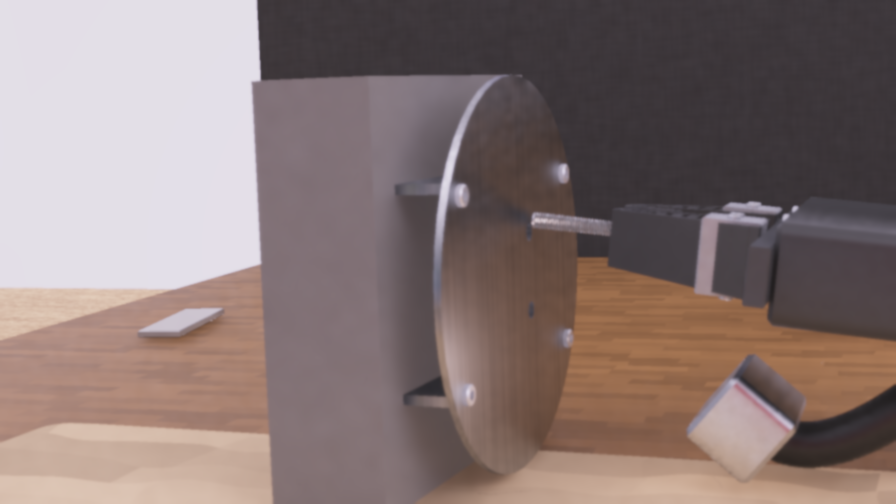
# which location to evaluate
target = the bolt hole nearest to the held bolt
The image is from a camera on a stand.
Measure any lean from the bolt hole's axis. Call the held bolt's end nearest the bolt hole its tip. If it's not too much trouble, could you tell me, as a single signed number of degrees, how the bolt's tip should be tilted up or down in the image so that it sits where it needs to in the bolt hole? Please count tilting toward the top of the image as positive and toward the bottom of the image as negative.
-6.1°
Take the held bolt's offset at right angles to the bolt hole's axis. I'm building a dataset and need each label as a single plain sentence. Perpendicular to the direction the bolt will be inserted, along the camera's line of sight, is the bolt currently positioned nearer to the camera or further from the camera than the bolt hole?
It is positioned further from the camera.
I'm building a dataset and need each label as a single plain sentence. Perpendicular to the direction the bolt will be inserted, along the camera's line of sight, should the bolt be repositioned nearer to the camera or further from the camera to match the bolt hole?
It should be repositioned nearer to the camera.
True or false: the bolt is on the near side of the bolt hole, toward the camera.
False
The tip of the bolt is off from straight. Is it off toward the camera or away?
toward
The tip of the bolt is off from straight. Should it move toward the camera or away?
away
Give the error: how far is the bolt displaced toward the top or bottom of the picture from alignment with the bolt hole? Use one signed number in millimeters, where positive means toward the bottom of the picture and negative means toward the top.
-3.8 mm
